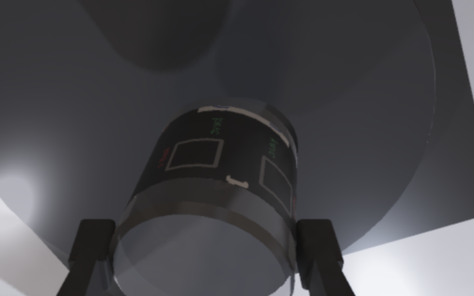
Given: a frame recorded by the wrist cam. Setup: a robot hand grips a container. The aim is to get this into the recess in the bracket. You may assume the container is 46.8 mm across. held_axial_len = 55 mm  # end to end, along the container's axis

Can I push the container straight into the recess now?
No. Tilt the container's rear end 7 deg right, pivoting on its leading end. Shift the container 3.7 mm right and 13.8 mm farther from the camera. Then push it straight in.
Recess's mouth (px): (237, 150)
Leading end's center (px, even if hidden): (227, 154)
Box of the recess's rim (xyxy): [177, 97, 298, 196]
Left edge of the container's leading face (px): (166, 150)
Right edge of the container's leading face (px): (290, 159)
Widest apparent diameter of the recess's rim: 121 px
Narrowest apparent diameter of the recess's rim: 99 px
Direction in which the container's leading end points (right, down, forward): [0.17, -0.53, 0.83]
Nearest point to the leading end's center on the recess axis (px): (237, 186)
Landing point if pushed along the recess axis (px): (227, 120)
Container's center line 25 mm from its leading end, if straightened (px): (226, 203)
